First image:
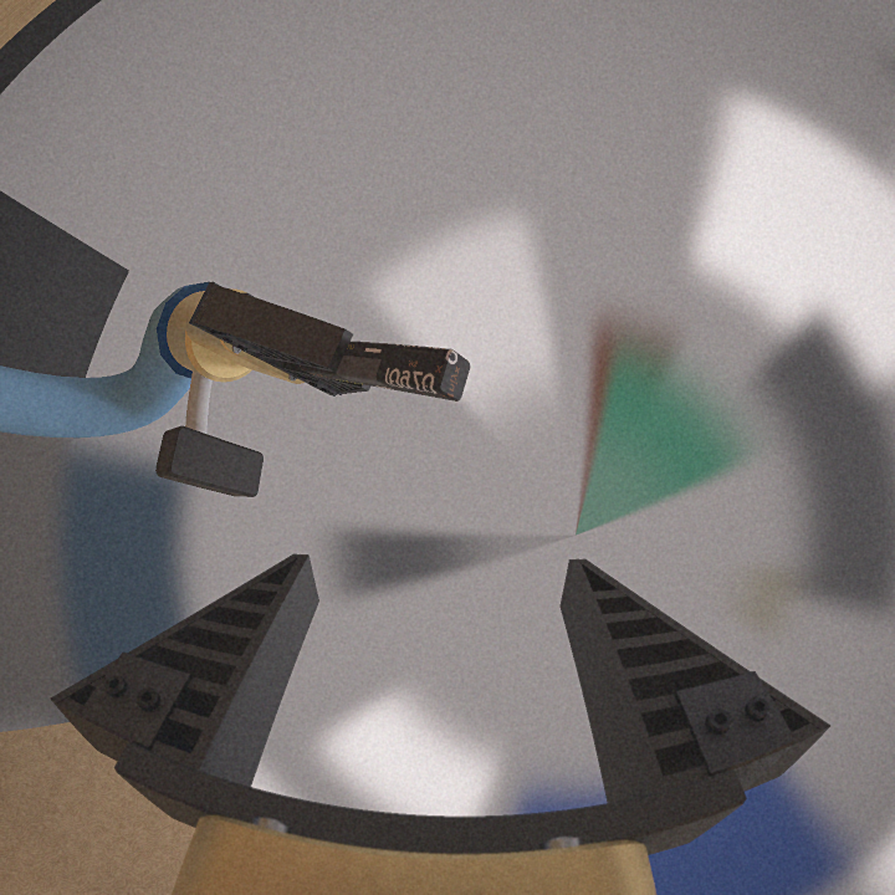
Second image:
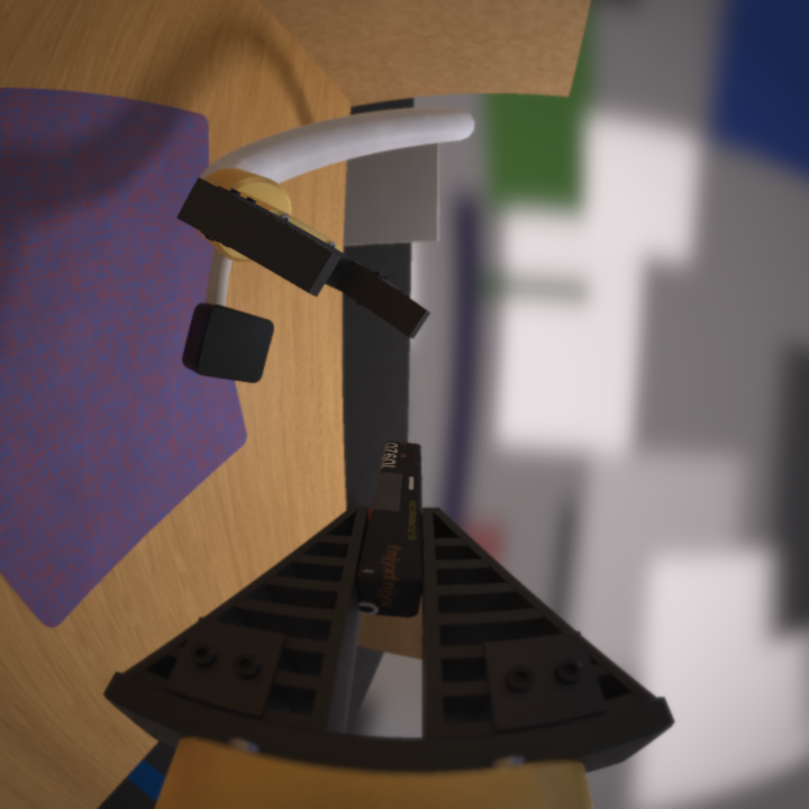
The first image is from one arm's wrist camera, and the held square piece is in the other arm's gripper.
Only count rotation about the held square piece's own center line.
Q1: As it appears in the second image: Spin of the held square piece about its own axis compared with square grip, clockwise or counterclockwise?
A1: clockwise

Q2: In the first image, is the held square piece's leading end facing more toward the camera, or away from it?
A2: toward

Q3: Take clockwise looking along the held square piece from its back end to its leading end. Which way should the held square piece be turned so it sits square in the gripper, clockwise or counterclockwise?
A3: counterclockwise
